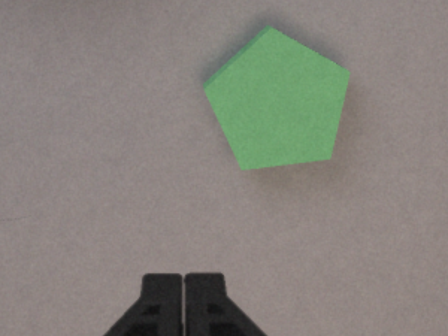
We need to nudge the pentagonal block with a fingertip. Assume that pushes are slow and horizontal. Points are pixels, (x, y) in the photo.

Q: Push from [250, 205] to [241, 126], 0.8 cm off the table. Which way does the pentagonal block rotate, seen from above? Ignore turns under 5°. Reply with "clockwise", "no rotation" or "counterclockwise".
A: clockwise
